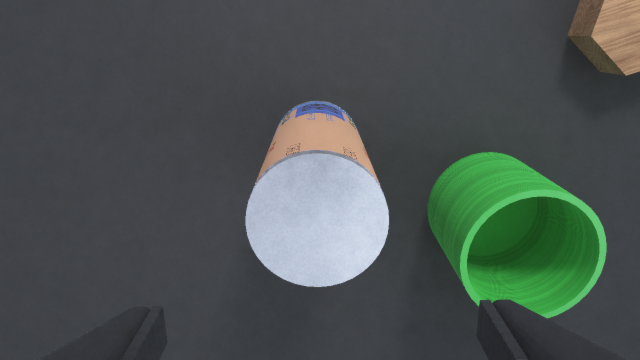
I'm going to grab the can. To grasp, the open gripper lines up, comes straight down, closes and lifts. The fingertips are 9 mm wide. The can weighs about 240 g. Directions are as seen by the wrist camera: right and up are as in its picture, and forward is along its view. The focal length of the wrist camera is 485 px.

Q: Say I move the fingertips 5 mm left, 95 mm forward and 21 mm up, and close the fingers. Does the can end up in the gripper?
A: Yes.

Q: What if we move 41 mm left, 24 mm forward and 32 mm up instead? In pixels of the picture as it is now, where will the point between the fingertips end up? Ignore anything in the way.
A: [167, 173]

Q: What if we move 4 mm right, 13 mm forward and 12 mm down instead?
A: [339, 354]

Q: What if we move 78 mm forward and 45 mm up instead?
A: [320, 142]
